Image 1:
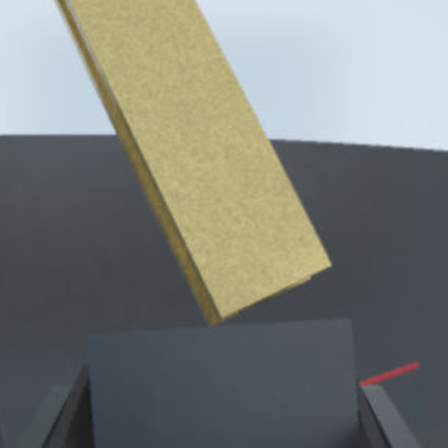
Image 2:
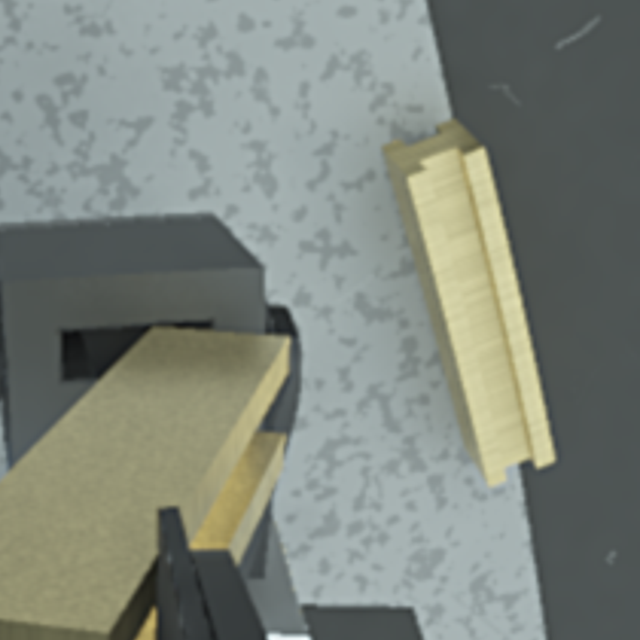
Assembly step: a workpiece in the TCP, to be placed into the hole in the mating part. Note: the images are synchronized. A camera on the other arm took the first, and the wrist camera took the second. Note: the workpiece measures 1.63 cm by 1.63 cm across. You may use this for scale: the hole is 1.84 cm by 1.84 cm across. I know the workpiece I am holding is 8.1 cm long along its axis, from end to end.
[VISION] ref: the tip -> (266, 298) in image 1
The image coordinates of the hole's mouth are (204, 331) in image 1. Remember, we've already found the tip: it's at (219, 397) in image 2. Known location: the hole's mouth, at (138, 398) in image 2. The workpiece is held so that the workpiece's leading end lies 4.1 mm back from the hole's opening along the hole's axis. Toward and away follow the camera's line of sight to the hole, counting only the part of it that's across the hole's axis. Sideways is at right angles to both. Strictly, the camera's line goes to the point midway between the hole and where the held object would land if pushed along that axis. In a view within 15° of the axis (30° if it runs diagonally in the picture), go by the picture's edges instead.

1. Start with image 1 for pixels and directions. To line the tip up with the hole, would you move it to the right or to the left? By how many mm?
9 mm left
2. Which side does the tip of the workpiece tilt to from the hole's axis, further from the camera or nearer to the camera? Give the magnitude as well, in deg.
1° further
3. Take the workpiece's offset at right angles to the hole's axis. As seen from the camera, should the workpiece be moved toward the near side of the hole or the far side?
near
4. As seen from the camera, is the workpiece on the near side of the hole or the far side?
far
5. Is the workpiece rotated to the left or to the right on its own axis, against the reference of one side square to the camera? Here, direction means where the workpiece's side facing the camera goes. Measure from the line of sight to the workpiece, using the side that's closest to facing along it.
right
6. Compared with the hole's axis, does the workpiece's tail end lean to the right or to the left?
left
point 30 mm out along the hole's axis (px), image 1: (192, 121)
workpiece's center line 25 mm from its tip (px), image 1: (190, 143)
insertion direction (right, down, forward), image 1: [0.07, 1.00, -0.03]
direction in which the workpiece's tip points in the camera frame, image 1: [0.44, 0.90, 0.00]
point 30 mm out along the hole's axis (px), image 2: (179, 493)
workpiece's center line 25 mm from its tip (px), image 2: (173, 463)
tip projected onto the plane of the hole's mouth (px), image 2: (212, 386)
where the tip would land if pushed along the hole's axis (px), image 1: (268, 327)
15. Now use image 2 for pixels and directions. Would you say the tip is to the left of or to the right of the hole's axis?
right
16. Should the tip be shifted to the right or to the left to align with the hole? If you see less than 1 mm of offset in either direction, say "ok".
left
